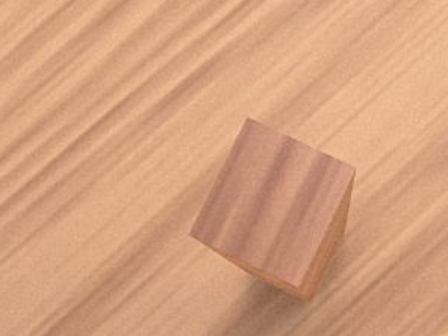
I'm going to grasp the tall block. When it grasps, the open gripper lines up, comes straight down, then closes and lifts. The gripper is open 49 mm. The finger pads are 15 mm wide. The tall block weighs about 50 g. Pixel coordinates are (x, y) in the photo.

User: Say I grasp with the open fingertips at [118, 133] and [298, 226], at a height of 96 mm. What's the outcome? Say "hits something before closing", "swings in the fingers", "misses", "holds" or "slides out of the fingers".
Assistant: hits something before closing
